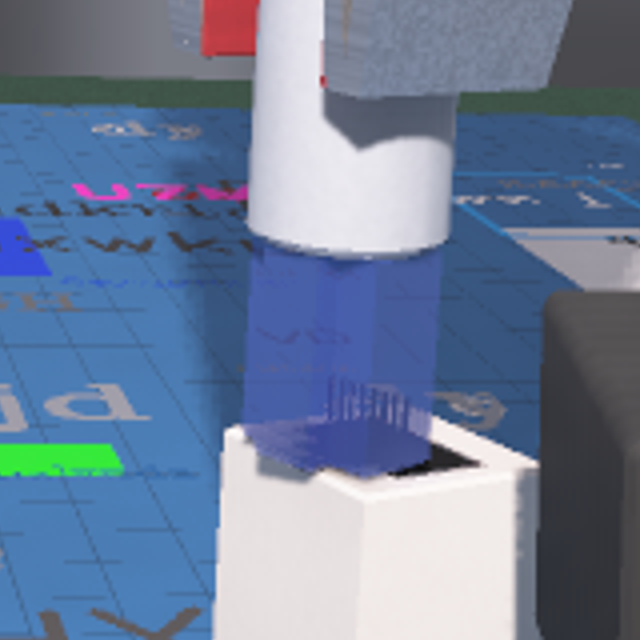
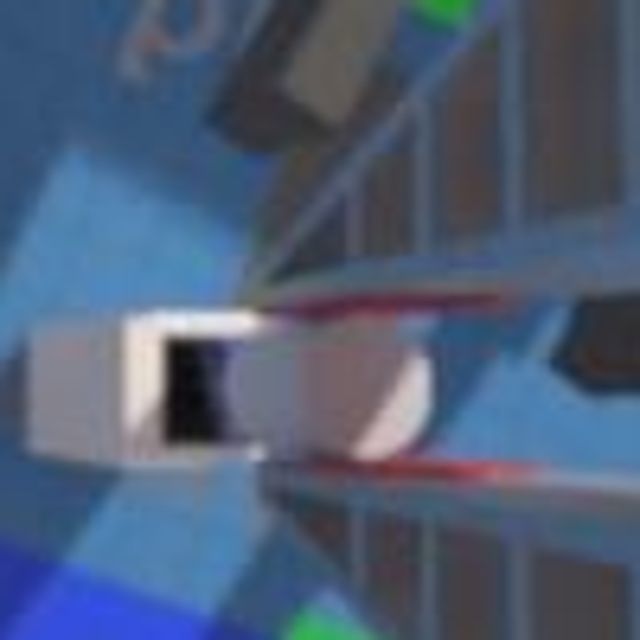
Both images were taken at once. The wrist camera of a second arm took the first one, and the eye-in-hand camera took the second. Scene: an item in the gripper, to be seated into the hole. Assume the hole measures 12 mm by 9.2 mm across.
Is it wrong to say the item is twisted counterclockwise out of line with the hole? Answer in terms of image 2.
No

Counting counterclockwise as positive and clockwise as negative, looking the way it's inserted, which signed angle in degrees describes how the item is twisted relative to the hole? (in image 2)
12°

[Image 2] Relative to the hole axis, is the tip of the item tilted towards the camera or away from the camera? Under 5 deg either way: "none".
none

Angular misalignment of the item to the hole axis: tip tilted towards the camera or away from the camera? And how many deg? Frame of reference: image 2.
0 deg

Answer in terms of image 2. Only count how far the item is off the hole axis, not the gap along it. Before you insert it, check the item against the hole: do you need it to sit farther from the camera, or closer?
Closer

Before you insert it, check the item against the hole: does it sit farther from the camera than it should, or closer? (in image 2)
Farther
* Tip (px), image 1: (334, 450)
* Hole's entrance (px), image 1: (386, 446)
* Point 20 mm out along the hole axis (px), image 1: (403, 167)
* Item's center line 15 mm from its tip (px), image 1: (346, 237)
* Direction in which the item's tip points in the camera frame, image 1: [-0.05, 0.99, 0.10]
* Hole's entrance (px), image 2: (193, 389)
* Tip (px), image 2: (235, 385)
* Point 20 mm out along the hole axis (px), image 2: (255, 390)
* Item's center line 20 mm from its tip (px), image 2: (302, 385)
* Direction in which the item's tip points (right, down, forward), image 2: [-0.32, 0.07, 0.95]
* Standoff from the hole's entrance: 0.4 mm
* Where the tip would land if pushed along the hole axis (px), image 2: (234, 385)
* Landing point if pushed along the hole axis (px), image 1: (333, 456)
